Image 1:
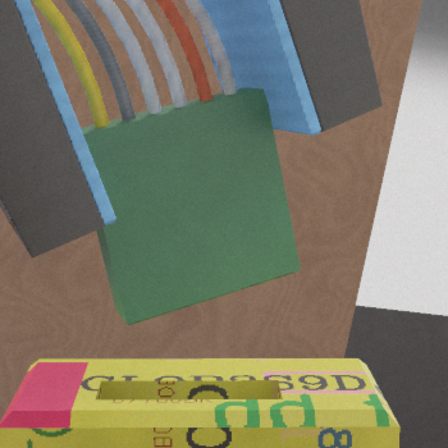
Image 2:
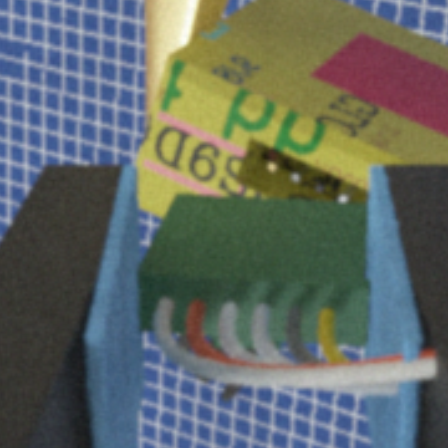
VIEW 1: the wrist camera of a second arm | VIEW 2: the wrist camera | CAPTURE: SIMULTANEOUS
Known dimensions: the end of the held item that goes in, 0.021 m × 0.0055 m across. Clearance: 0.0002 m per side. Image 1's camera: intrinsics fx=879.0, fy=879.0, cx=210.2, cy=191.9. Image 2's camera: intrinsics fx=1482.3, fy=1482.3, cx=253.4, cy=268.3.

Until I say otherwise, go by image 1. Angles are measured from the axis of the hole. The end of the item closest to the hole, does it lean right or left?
It leans right.

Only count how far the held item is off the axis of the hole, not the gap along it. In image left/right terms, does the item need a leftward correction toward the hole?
Yes

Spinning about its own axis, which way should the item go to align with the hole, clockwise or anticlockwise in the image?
It should go clockwise.

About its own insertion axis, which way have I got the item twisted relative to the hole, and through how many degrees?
Counterclockwise, through 18 degrees.

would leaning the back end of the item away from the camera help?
yes

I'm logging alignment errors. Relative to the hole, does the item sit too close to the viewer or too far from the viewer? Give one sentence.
It sits too close to the viewer.
